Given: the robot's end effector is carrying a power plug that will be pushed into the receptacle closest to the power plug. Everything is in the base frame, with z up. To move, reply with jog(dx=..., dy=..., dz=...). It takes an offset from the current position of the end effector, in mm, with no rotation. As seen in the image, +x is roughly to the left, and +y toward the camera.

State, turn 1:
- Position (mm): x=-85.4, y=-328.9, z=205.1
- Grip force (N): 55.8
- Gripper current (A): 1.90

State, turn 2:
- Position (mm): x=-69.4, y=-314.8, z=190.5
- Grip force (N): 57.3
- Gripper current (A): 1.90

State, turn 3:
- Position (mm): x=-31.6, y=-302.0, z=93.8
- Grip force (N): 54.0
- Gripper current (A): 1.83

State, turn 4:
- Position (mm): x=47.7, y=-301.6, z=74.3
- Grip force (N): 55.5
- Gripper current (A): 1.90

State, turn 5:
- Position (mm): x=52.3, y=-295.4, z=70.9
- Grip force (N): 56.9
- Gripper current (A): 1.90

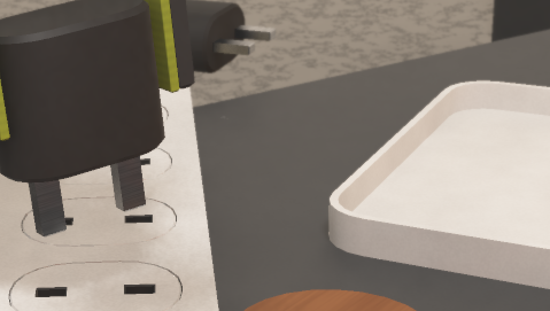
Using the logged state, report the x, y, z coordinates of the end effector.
x=52.3, y=-295.4, z=70.9

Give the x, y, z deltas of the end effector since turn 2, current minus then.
x=121.7, y=19.4, z=-119.6

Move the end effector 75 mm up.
jog(dx=0.0, dy=0.0, dz=75.0)

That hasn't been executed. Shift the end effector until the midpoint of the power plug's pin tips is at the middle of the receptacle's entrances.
jog(dx=0.3, dy=1.7, dz=-18.3)
